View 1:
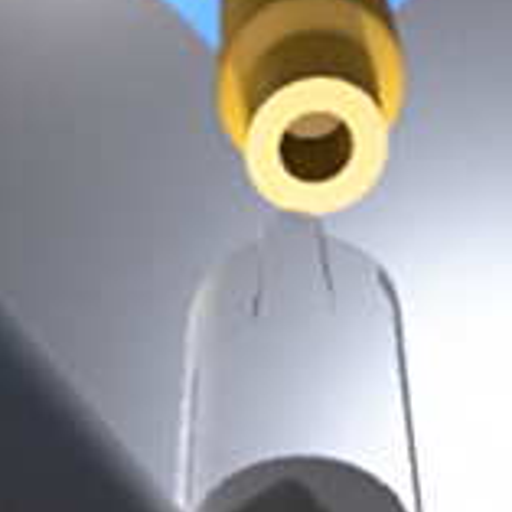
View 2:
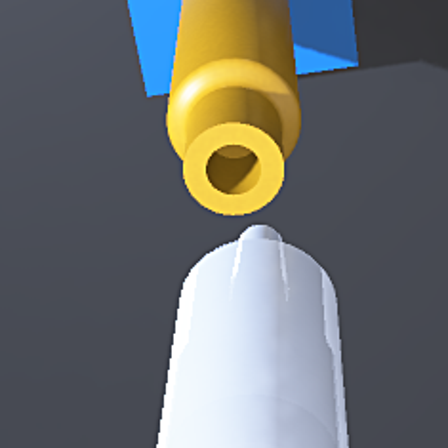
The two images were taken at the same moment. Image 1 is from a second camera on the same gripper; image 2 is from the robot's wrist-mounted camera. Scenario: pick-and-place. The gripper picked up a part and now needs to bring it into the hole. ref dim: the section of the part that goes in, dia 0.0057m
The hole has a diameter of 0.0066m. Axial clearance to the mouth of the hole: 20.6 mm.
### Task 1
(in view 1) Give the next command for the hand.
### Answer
Tilt the part's tail end 3 degrees toward the viewer, pivoting on its leading end. Shift the part 2.4 mm to the right and 2.0 mm away from the viewer. Then slide it straight in.
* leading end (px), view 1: [292, 234]
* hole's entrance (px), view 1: [316, 147]
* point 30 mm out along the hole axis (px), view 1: [332, 313]
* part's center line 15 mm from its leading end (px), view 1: [294, 339]
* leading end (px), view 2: [260, 244]
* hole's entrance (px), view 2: [233, 169]
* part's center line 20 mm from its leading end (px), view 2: [257, 345]
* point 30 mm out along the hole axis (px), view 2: [232, 302]
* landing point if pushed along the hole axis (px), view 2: [258, 160]
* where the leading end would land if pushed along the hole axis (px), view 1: [285, 129]
